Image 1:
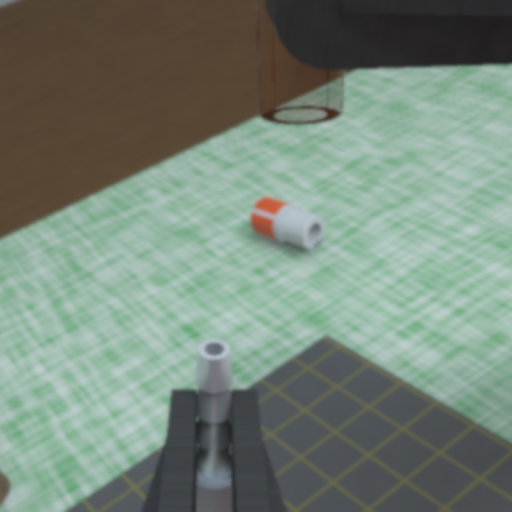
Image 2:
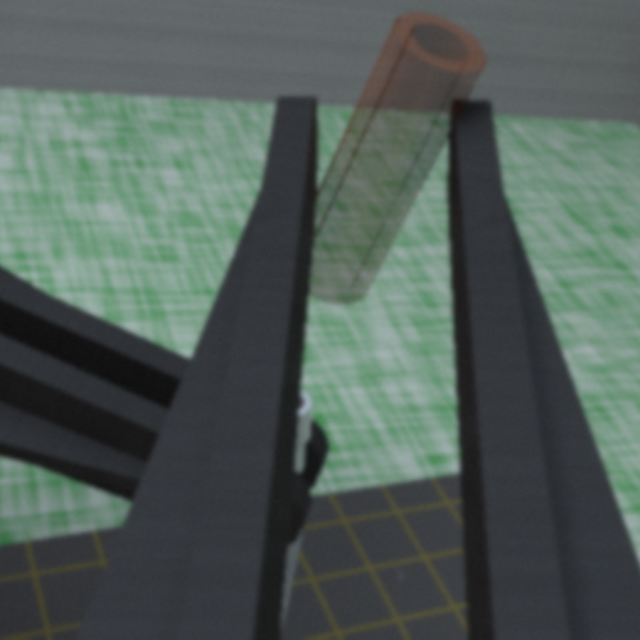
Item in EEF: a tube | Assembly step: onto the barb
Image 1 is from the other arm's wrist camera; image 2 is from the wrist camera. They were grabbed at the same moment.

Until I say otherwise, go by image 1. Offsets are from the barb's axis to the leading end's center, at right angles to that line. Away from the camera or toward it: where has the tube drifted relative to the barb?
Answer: Away from it

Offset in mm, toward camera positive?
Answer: -4 mm

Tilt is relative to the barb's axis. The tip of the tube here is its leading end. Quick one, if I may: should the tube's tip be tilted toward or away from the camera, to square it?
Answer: Away

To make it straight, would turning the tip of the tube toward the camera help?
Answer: No

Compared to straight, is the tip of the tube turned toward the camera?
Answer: Yes

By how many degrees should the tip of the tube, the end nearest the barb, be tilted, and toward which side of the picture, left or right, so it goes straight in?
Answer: 4° to the left

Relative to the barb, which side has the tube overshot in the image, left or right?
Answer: Right

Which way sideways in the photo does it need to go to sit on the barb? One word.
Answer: left
